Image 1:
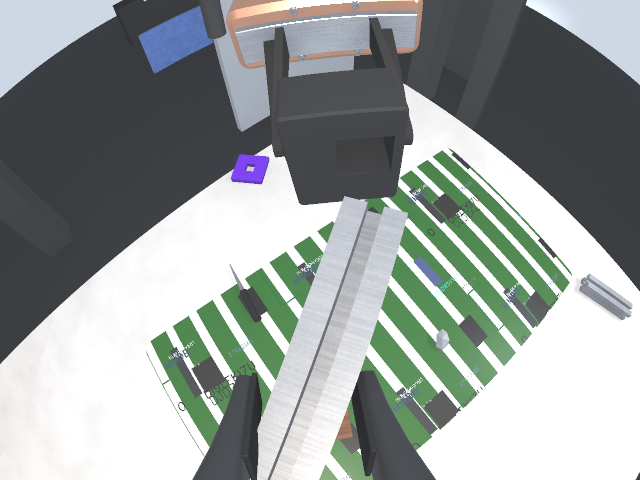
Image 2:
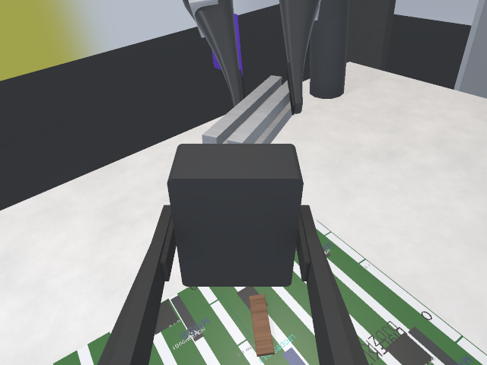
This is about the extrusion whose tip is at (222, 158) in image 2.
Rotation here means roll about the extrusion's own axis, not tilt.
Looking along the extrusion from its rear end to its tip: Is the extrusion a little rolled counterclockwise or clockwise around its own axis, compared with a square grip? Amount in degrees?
counterclockwise, 10°

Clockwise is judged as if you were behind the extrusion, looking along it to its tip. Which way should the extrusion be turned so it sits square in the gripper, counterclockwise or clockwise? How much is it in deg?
clockwise, 10°

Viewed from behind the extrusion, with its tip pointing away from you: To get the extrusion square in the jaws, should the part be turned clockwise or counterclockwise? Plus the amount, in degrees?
clockwise, 10°

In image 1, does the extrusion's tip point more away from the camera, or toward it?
away
